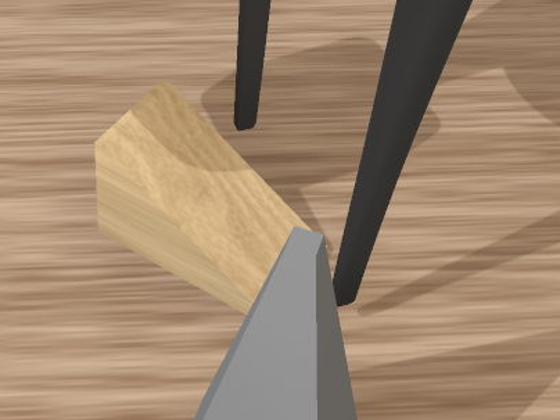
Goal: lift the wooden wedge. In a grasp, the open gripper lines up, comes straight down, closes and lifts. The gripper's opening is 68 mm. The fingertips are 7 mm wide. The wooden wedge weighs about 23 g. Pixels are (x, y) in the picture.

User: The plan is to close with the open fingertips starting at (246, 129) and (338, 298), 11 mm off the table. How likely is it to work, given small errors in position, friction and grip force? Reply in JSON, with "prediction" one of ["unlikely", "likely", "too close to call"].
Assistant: {"prediction": "unlikely"}
